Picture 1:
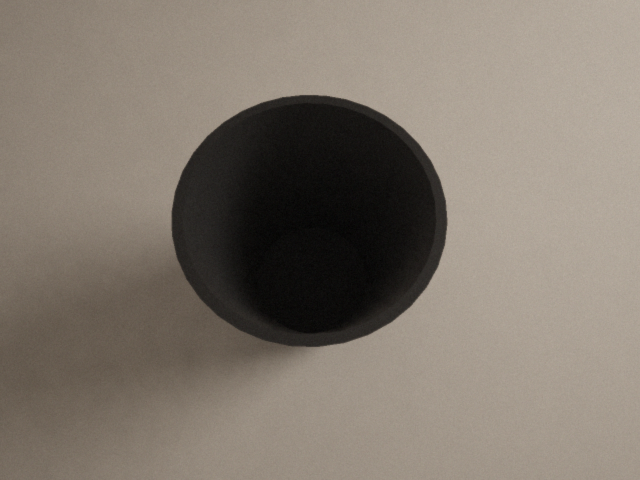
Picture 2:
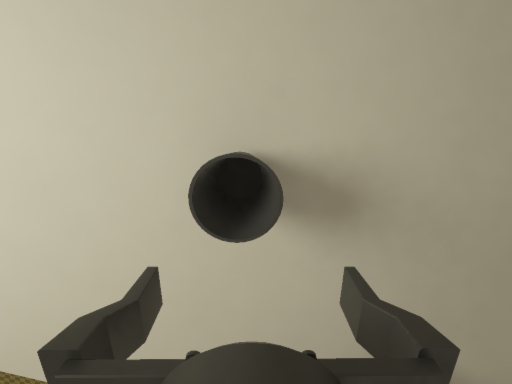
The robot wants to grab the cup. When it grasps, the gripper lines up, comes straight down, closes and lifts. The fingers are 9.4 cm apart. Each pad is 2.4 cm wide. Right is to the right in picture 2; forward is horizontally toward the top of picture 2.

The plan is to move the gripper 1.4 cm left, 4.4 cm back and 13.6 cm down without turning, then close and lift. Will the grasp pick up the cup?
No

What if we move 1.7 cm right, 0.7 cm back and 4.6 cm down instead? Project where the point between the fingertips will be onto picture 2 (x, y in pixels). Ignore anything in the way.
[276, 250]

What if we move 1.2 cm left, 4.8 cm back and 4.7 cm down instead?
[236, 299]

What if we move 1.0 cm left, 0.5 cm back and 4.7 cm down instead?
[237, 248]

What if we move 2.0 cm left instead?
[212, 286]
